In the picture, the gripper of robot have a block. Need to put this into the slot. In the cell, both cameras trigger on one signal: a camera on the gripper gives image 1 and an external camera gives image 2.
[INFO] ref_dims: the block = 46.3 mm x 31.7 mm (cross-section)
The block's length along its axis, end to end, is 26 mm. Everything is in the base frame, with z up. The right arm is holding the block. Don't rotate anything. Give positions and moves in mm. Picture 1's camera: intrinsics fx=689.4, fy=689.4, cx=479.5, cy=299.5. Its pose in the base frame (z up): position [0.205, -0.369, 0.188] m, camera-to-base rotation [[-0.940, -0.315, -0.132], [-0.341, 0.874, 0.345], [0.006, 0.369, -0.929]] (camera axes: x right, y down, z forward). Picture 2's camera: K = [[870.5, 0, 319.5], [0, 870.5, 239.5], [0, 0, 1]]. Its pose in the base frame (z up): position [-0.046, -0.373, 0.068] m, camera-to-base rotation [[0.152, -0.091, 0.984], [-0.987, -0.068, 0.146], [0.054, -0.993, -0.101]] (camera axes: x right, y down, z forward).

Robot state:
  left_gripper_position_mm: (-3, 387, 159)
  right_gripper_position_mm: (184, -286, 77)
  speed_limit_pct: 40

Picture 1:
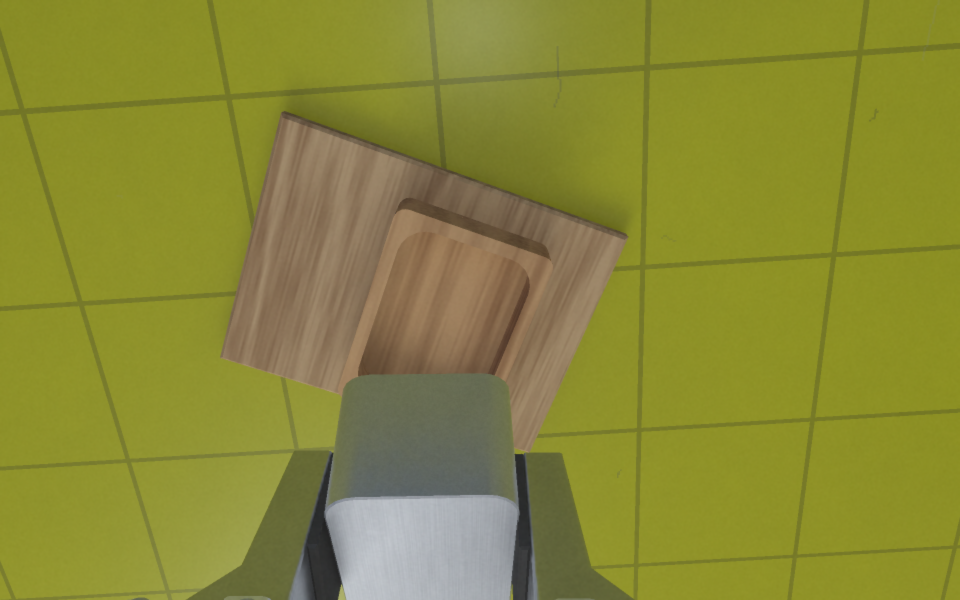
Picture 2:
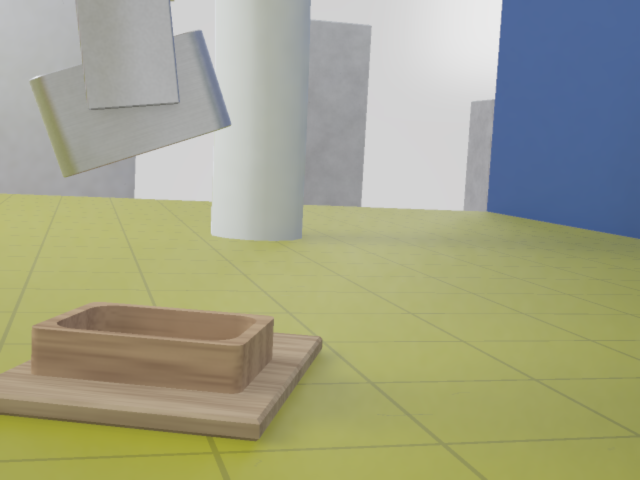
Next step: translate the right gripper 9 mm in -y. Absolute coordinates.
(184, -295, 77)
